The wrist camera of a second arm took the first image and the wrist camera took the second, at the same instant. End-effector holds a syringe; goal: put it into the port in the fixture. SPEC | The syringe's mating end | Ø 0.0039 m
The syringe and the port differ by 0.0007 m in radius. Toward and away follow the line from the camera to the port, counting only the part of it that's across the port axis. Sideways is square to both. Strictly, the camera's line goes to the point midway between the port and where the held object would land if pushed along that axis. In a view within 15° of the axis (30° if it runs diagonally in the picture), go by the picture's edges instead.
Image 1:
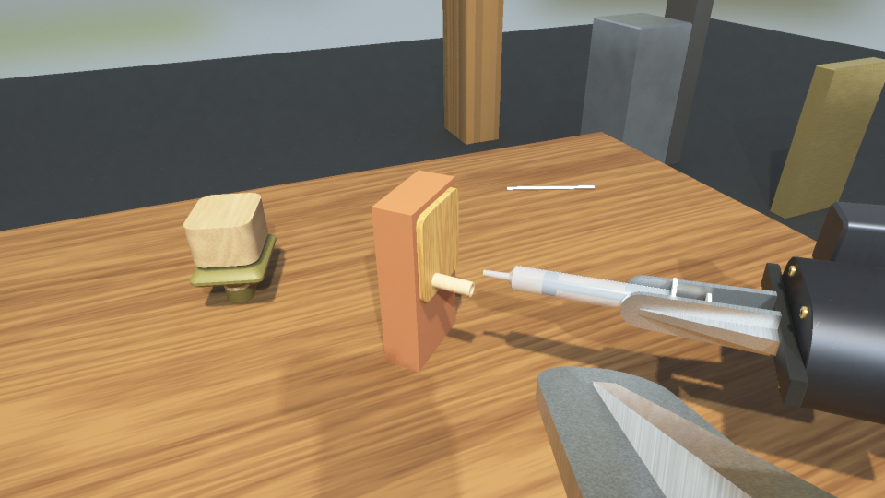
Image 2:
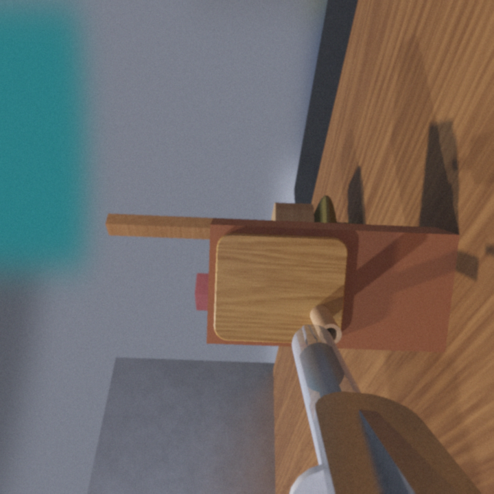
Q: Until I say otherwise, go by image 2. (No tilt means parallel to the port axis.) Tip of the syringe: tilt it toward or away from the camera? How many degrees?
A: Toward, 4°
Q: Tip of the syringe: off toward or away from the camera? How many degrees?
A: Away, 4°
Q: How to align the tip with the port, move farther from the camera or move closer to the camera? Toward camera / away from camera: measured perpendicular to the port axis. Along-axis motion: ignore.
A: farther
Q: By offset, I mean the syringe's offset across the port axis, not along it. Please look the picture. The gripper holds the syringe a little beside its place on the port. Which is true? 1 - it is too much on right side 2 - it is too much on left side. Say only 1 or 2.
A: 2
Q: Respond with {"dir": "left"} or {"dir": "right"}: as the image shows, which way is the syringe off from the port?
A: {"dir": "left"}
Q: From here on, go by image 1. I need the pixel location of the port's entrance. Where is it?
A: (471, 289)
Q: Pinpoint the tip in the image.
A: (483, 272)
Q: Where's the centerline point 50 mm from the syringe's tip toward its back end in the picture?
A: (581, 289)
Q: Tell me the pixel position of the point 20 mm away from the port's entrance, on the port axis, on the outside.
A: (508, 298)
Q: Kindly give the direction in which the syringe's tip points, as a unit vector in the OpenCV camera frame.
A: [-0.93, -0.15, 0.35]
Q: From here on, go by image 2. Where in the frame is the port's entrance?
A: (330, 334)
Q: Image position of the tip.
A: (306, 328)
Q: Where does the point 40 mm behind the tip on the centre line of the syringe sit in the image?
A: (324, 374)
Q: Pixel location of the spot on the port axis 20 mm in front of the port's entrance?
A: (343, 358)
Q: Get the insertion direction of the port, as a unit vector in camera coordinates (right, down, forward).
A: [-0.01, -0.16, 0.99]
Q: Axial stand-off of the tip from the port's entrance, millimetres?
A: 4.9 mm
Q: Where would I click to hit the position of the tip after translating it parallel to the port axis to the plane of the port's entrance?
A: (304, 323)
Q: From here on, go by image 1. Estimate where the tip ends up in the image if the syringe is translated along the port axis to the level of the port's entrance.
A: (475, 270)
